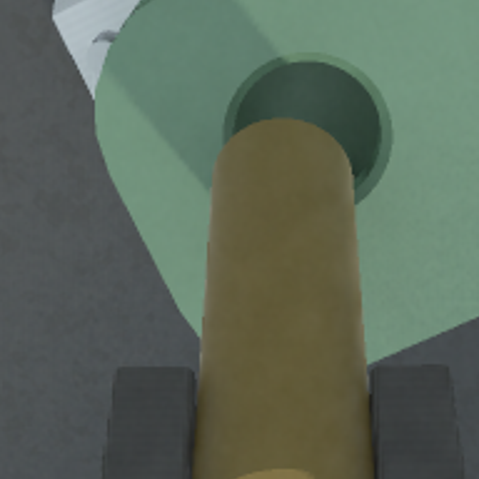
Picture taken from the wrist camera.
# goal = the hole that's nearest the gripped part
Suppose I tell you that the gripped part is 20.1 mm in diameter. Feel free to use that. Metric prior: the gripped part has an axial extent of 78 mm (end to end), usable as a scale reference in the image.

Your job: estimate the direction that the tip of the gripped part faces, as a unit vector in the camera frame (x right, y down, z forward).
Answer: [0.00, -0.60, 0.80]

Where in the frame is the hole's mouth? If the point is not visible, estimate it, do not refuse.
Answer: [307, 137]

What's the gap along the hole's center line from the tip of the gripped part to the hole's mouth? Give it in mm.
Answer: Hard to tell from nearly end-on: probably 0 to 10 mm. A side view would settle it.

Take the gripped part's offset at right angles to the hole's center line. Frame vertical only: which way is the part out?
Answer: Toward the bottom

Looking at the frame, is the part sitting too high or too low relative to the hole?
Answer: Too low

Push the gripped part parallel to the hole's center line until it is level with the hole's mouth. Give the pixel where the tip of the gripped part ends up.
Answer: [282, 177]

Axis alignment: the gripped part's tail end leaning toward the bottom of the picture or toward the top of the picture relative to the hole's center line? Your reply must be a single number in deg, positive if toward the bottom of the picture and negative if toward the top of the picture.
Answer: 15.0

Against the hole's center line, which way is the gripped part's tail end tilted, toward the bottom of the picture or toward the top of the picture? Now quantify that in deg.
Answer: 15.0° down

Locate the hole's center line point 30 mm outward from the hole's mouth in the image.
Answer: [310, 188]

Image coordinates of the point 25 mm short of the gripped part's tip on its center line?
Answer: [282, 274]

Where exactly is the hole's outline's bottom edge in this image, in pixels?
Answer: [307, 210]

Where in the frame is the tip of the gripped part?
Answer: [282, 182]

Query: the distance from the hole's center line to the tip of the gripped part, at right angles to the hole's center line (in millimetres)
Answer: 6.8
